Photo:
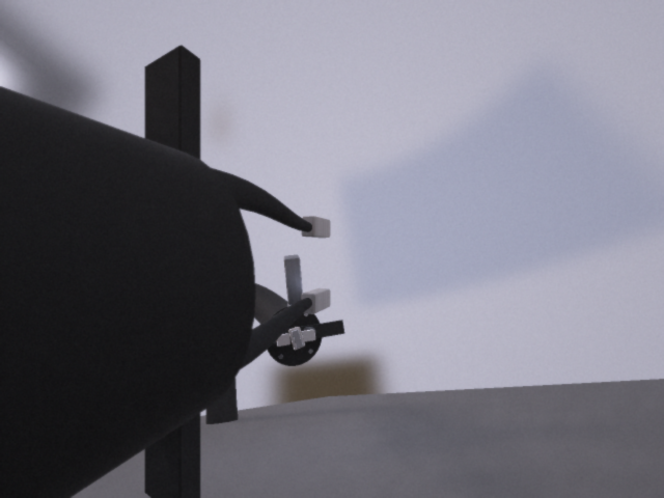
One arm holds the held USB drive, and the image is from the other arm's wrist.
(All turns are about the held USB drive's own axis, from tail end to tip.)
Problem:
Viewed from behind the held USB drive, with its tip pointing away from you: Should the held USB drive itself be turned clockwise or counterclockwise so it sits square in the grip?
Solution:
Counterclockwise
